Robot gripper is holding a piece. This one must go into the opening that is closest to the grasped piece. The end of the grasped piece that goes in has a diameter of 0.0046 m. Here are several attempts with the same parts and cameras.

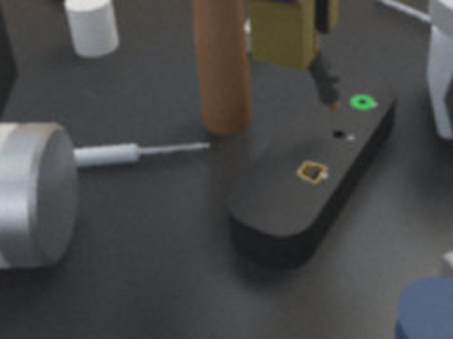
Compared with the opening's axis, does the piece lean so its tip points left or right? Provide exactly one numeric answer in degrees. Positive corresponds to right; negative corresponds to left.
18

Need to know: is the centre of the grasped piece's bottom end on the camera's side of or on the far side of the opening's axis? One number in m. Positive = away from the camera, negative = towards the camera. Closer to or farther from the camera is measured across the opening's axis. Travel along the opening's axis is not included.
0.0026

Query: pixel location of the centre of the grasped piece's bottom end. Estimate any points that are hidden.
[334, 106]

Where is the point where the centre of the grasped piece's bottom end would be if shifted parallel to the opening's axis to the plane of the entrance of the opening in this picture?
[333, 130]

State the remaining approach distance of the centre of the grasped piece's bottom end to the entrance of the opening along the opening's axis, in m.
0.0122 m

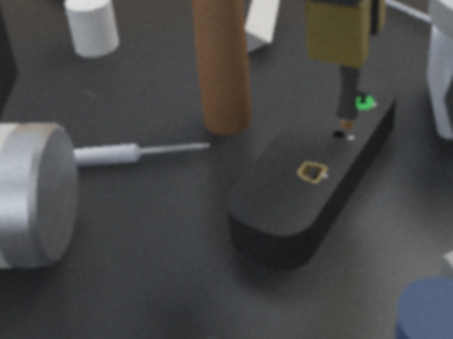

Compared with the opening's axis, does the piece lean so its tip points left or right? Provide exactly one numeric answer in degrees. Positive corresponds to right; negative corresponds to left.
-1

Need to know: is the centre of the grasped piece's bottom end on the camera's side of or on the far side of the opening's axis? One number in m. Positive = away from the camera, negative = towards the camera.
-0.0008

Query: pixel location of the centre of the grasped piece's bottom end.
[346, 126]

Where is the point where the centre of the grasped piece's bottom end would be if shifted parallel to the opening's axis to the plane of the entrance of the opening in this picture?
[346, 136]

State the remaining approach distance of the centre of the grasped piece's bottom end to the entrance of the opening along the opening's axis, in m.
0.0050 m

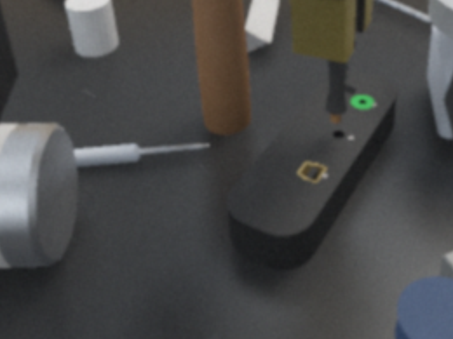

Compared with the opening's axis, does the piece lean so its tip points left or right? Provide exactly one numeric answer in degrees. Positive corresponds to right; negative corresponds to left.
0

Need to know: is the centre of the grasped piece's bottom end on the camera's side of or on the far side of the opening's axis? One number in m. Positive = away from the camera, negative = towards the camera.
-0.0002

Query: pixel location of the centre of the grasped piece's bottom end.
[335, 120]

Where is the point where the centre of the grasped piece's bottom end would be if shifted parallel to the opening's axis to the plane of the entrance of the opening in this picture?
[335, 134]

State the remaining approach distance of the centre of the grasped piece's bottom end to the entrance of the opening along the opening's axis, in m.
0.0075 m

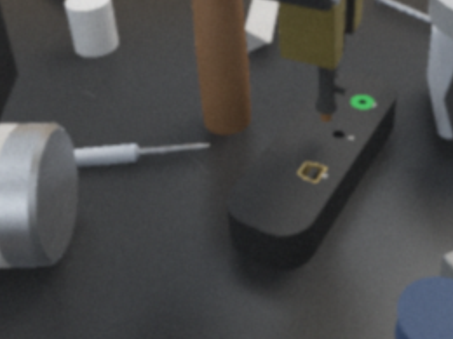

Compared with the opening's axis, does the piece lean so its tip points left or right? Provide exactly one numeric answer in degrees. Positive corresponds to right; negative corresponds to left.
0

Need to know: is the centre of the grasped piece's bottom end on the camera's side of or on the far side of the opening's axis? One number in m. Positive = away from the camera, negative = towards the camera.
-0.0025

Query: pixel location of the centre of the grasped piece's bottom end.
[326, 118]

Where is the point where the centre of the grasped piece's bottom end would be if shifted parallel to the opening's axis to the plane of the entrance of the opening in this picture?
[326, 137]

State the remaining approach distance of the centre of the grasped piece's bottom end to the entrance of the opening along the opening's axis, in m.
0.0099 m

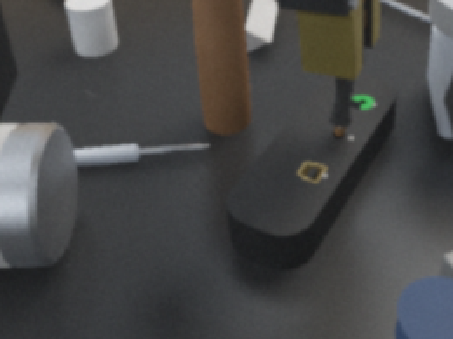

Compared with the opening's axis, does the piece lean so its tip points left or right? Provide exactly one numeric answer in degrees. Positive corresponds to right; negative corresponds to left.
-3

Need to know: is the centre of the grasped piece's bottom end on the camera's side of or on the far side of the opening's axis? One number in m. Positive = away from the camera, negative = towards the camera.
0.0002

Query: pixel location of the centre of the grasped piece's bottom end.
[339, 131]

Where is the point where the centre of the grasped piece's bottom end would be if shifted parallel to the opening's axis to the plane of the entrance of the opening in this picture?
[339, 134]

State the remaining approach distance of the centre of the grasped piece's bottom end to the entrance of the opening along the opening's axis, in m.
0.0011 m

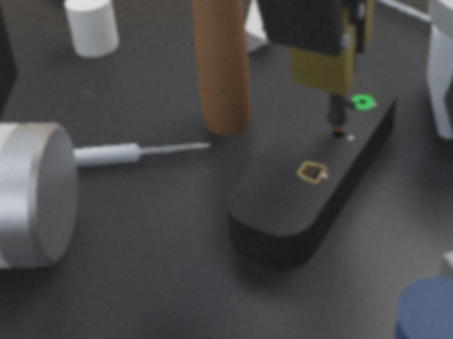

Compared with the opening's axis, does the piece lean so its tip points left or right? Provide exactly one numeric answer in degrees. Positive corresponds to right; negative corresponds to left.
1

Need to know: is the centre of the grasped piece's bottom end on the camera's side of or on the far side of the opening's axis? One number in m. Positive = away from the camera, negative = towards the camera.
0.0012

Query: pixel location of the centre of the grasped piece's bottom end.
[337, 127]

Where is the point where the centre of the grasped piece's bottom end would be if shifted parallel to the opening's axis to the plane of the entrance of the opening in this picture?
[337, 132]

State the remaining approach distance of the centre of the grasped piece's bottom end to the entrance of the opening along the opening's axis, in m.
0.0025 m
